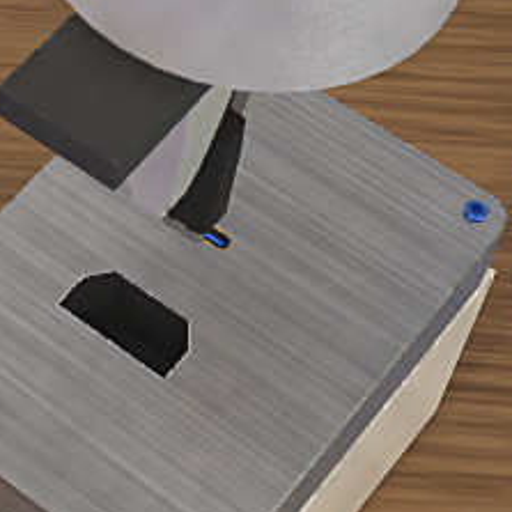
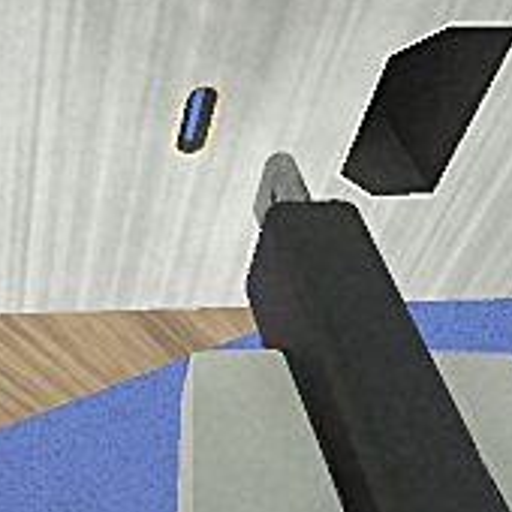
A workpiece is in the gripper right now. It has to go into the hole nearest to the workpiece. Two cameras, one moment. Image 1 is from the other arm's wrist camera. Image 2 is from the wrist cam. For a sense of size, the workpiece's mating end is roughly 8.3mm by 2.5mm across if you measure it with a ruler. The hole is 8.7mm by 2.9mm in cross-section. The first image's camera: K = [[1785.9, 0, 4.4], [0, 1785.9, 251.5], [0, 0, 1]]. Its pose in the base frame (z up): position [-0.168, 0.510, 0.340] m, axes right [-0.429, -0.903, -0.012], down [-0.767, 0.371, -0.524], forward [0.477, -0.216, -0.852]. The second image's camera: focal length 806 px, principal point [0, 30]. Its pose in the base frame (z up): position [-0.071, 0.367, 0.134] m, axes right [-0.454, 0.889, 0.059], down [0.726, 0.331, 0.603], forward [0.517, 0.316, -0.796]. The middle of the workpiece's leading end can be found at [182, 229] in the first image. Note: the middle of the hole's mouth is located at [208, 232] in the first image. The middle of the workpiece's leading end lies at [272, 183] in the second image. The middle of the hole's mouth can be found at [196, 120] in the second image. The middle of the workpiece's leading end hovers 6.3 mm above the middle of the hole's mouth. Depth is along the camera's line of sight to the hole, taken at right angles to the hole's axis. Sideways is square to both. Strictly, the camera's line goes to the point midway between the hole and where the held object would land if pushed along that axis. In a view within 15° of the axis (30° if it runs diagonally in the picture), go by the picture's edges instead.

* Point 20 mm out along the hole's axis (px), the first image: [218, 167]
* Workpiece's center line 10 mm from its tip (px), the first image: [189, 195]
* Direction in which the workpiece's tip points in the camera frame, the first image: [-0.03, 0.54, 0.84]
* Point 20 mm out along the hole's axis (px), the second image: [263, 305]
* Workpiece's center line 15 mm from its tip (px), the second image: [330, 330]
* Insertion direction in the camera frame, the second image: [-0.06, -0.60, 0.80]
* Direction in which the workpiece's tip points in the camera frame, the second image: [-0.02, -0.58, 0.81]
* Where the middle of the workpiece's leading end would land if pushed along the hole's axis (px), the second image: [250, 134]
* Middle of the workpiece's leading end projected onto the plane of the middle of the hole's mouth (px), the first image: [179, 248]
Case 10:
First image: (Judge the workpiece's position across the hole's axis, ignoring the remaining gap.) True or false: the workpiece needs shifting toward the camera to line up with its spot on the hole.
False
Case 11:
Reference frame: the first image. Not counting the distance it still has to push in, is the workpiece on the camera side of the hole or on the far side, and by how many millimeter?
On the camera side, 4.1 mm.
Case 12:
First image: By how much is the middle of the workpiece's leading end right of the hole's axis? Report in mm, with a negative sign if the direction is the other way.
-4.4
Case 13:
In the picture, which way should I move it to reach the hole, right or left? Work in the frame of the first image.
right
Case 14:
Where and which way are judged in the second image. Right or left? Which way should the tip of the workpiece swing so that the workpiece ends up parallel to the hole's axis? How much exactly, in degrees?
1° left
